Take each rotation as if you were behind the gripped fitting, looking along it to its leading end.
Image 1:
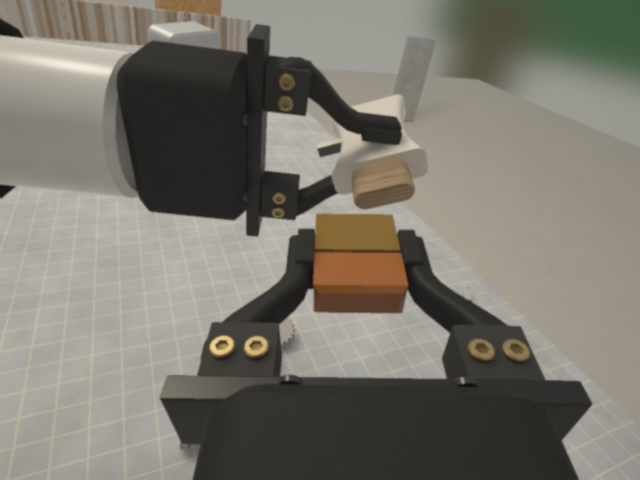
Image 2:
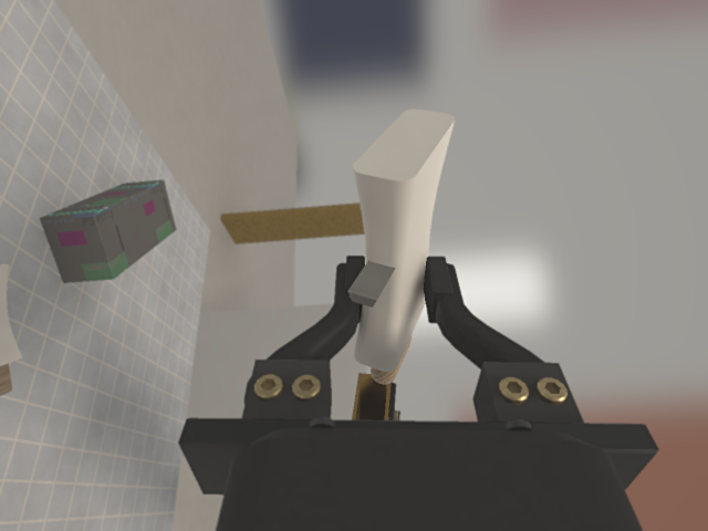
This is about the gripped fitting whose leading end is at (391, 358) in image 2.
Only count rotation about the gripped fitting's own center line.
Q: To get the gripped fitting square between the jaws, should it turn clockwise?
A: No

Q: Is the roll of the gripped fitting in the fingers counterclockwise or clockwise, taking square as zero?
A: Clockwise
